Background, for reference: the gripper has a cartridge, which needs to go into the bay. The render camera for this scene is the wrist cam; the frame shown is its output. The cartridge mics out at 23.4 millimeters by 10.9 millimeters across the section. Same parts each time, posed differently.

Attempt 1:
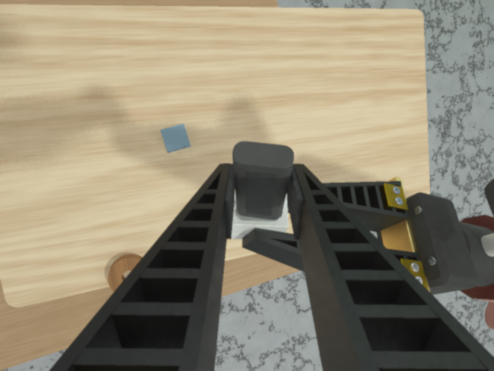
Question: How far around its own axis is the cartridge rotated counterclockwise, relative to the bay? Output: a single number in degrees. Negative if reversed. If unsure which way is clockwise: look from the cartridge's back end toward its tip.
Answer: -7

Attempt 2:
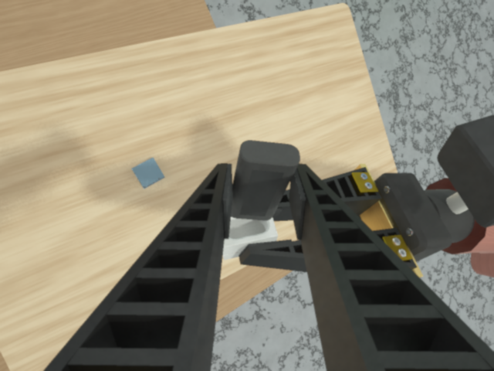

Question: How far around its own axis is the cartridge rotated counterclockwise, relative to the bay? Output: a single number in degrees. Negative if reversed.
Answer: -14

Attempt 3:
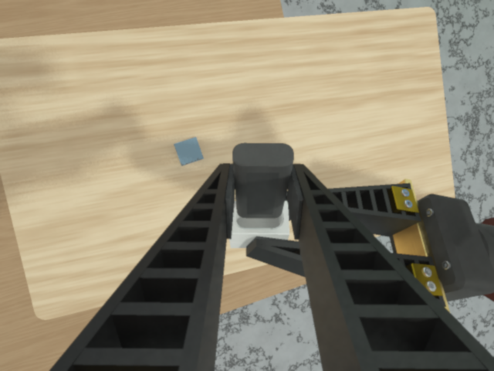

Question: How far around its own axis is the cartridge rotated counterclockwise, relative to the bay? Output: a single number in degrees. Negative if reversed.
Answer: 0

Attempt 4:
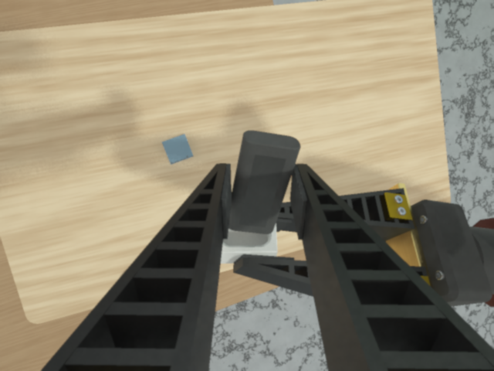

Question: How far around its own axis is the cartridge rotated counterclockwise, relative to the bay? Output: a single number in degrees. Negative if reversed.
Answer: -1

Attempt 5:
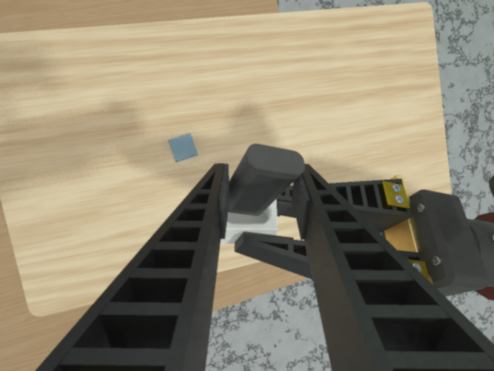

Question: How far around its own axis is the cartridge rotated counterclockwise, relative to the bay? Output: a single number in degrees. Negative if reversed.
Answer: 0

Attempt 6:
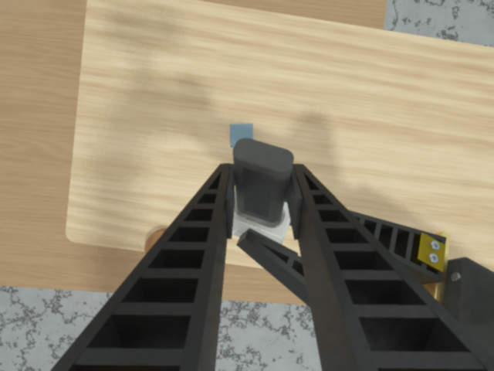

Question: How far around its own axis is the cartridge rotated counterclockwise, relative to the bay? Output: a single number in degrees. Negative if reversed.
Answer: 2

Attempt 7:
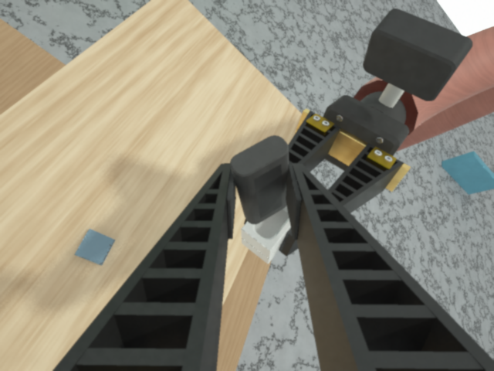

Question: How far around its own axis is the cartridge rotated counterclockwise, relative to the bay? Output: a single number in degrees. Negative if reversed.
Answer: -20

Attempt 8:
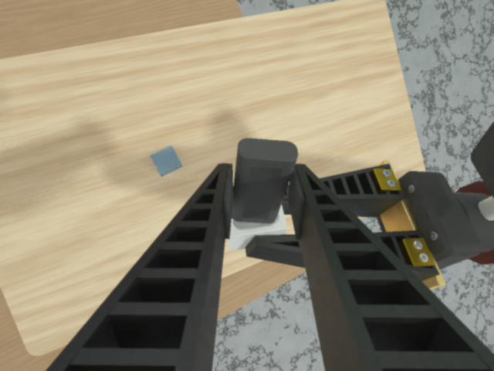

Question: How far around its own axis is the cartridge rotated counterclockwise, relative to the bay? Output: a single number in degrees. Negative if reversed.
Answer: -9
